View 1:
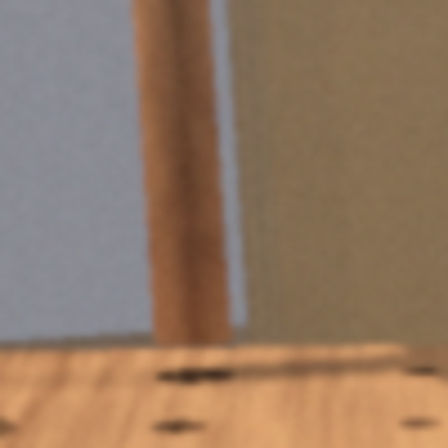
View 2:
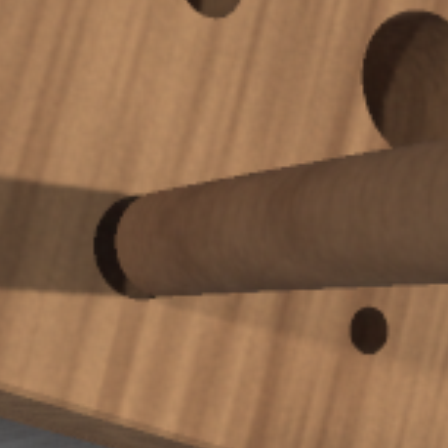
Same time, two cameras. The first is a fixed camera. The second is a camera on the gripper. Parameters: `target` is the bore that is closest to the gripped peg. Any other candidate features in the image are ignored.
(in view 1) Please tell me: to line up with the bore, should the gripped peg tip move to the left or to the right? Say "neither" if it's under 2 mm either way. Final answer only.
neither

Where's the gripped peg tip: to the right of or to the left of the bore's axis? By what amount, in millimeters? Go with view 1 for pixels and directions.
0 mm

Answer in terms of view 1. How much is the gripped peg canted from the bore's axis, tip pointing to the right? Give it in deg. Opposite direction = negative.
0.1

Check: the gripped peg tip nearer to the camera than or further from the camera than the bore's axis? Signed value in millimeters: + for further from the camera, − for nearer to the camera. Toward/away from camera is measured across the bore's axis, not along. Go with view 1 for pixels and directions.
0

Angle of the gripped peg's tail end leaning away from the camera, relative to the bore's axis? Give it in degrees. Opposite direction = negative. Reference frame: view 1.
-0.1

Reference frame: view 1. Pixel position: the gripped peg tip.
(193, 339)

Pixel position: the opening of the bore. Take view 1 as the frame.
(195, 375)

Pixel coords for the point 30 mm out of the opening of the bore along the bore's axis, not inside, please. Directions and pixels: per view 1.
(180, 152)

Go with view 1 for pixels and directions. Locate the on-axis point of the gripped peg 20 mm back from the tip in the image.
(183, 191)

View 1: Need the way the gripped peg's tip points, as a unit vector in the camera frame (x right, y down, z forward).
[0.06, 1.00, -0.03]

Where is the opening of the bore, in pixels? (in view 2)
(141, 247)

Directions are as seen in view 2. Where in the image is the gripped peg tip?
(163, 243)

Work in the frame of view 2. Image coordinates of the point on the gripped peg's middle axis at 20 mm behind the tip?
(271, 230)

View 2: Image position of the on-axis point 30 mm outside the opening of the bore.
(305, 228)

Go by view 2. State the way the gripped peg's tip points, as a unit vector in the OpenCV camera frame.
[-0.47, -0.08, 0.88]

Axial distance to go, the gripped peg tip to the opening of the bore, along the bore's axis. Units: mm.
5 mm

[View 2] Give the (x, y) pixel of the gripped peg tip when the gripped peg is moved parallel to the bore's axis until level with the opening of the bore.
(141, 246)

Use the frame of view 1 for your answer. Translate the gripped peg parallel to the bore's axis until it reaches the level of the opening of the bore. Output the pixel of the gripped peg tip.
(195, 375)

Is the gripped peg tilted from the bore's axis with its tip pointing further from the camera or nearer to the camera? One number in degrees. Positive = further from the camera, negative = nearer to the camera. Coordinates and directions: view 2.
-0.1

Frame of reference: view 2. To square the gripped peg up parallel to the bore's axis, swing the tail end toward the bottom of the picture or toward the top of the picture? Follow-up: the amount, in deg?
0.0°
